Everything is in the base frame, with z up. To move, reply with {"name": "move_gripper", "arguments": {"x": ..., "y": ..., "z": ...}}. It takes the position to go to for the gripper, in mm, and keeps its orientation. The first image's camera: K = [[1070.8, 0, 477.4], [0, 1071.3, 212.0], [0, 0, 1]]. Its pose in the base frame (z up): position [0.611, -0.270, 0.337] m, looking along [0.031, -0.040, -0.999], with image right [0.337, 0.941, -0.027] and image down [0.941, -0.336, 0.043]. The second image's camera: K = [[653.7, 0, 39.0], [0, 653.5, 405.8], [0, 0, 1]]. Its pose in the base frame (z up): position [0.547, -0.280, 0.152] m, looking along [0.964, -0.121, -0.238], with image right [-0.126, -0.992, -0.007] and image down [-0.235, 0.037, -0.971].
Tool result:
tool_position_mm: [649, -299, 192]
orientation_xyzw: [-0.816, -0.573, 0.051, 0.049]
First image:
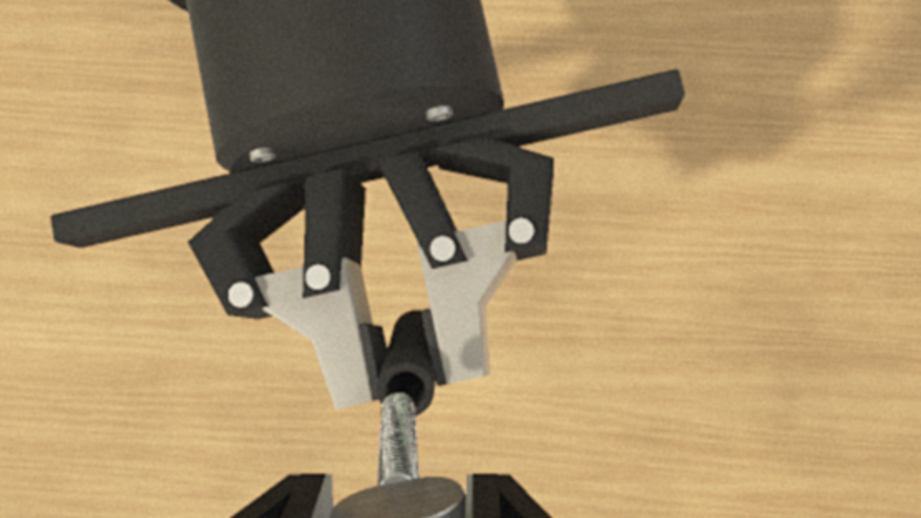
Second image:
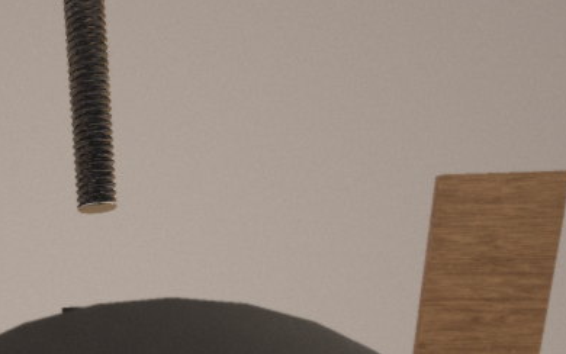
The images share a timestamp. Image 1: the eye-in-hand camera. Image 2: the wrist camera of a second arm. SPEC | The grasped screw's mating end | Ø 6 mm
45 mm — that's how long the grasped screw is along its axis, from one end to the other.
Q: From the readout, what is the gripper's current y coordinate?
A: -299 mm
